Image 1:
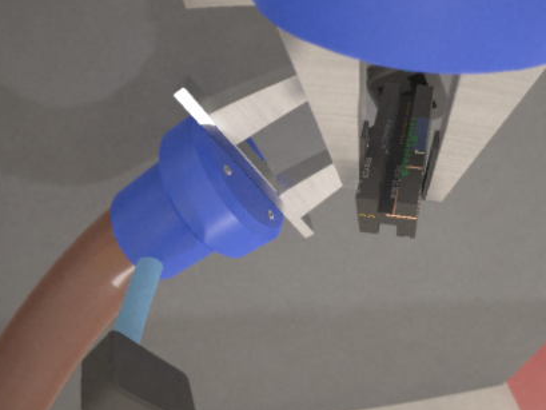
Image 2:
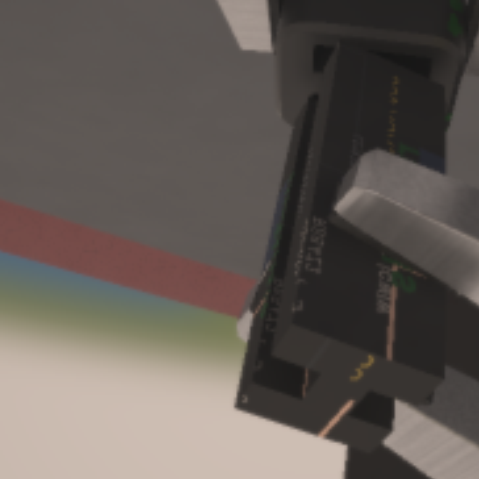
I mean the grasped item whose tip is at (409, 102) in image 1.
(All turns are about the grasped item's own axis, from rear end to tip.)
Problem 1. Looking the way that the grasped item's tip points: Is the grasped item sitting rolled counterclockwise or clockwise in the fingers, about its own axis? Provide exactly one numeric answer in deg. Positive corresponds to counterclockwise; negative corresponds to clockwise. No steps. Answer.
+5
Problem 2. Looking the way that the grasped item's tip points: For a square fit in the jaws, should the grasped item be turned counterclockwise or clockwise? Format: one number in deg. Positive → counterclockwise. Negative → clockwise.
-5
